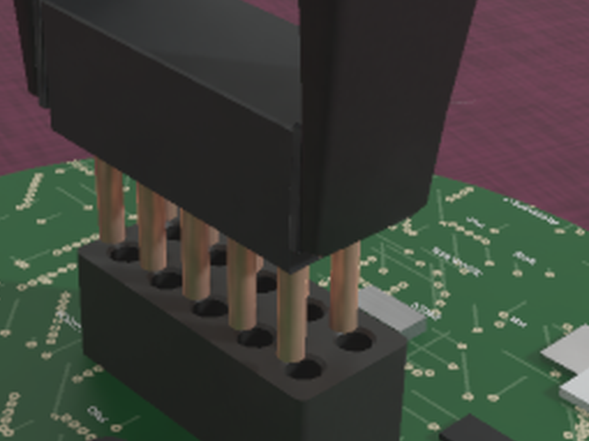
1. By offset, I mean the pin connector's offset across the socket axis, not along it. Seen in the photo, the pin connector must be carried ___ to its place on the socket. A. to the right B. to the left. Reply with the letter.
A

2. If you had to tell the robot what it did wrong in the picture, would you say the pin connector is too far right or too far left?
I'd say it's too far left.

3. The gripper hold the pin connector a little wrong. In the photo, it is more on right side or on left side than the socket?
Left side

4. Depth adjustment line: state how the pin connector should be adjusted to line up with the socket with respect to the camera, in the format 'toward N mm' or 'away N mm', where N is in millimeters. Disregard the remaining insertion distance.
away 1.7 mm
